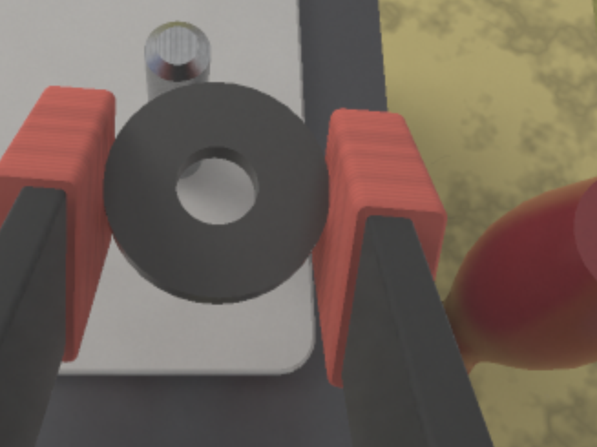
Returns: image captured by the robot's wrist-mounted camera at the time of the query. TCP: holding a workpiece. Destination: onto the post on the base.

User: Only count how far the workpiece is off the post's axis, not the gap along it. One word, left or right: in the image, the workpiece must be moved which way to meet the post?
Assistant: left

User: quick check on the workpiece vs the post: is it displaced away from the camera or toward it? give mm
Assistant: toward the camera, 26 mm

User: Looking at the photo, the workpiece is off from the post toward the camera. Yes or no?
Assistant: Yes

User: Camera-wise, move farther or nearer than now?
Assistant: Farther
